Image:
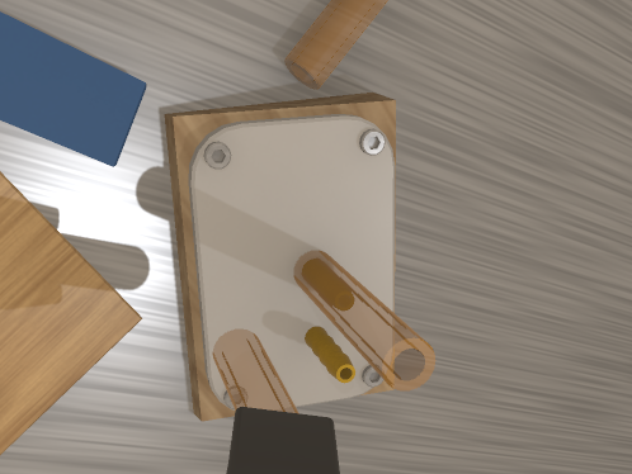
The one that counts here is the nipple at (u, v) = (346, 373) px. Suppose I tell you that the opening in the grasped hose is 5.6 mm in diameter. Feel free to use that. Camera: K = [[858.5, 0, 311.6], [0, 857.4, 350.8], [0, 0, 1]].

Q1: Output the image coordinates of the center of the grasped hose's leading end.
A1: x=236, y=350

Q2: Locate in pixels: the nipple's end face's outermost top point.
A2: x=346, y=364

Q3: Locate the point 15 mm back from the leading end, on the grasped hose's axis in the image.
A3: x=256, y=390

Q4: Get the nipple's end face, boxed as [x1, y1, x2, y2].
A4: [336, 364, 355, 383]

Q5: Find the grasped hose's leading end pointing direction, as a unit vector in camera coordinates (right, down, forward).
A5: [-0.29, -0.45, 0.84]

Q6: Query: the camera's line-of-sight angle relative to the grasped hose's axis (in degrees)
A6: 30°

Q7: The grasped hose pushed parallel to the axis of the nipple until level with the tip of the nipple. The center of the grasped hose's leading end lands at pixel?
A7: x=233, y=344

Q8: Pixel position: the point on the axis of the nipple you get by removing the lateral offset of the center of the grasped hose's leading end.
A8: x=351, y=380

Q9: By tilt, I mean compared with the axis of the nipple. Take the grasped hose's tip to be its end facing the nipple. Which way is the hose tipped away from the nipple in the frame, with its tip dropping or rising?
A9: rising

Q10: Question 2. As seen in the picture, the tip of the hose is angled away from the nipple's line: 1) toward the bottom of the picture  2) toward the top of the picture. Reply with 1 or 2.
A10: 2

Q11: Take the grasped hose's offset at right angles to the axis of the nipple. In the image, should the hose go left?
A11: No

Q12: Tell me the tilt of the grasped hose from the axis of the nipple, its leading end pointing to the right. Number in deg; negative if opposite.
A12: 0

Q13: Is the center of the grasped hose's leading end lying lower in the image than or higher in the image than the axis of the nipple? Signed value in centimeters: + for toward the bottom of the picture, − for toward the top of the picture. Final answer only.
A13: -0.90

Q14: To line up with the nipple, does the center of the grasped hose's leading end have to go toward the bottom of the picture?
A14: Yes
